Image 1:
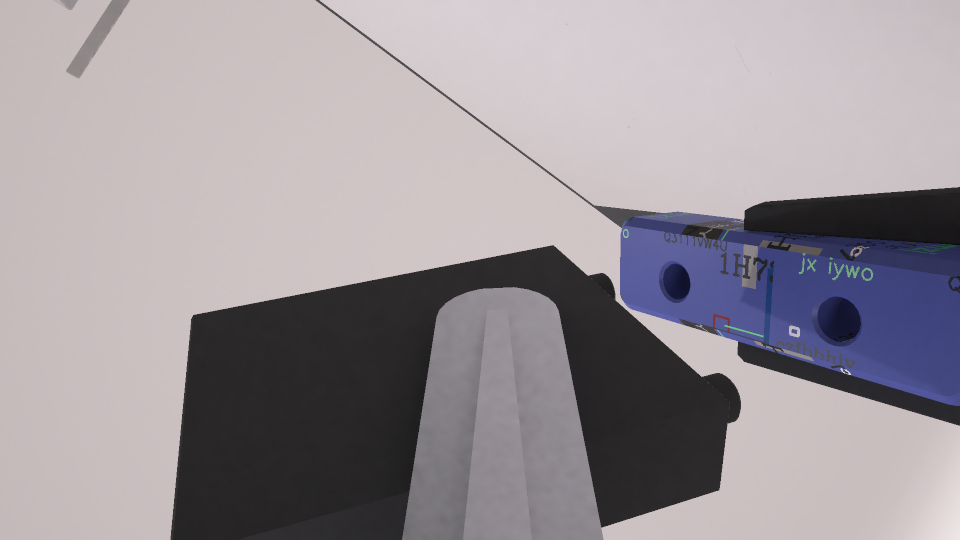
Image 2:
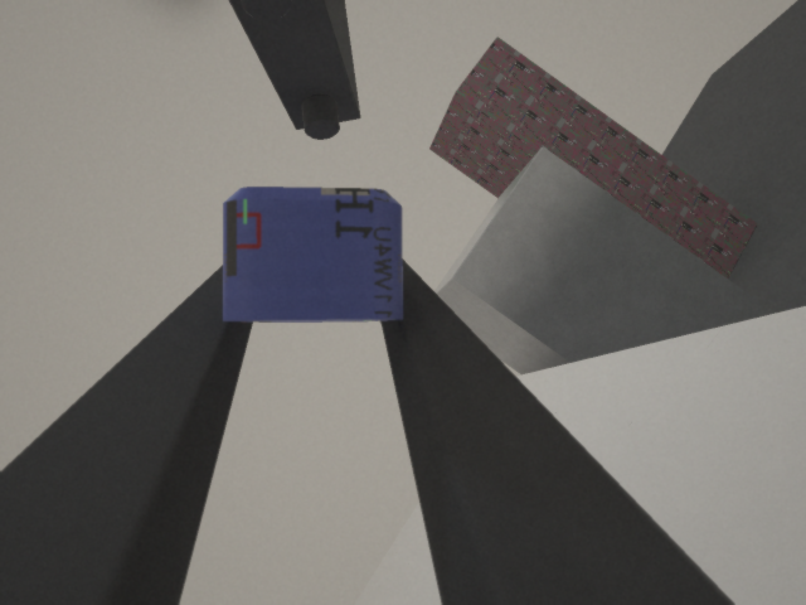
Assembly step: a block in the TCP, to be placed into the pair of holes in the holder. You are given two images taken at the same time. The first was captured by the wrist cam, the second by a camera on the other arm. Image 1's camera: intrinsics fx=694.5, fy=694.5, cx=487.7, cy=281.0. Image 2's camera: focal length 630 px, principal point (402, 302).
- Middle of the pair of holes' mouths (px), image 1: (745, 298)
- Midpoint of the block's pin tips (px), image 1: (659, 336)
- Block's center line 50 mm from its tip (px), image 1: (365, 408)
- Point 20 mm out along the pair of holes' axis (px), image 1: (670, 315)
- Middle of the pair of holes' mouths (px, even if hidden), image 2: (309, 233)
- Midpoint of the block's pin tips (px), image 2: (299, 79)
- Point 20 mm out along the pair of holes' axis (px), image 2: (309, 124)
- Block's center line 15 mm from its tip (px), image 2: (291, 7)
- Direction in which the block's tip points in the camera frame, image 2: [0.14, 0.96, -0.25]
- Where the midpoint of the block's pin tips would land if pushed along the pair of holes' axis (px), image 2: (299, 229)
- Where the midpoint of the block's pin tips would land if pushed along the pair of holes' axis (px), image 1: (763, 311)

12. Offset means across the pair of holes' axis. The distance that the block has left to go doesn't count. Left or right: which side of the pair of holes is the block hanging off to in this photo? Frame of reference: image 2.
left

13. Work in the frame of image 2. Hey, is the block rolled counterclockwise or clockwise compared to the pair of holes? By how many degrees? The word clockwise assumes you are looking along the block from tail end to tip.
Clockwise, 12°

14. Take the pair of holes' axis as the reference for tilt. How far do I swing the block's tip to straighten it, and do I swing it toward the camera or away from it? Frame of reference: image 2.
14°, away from the camera

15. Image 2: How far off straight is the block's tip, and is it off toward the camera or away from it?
14°, toward the camera

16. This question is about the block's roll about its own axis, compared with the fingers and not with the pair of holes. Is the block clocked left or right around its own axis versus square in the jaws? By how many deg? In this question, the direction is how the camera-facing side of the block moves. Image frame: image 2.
0°

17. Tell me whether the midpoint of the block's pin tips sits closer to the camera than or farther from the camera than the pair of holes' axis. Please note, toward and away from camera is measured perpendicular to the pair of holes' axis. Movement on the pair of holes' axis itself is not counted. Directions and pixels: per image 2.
Closer

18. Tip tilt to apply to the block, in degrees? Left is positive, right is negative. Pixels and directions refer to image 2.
+5°

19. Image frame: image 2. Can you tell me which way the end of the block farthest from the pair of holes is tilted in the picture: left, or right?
Left
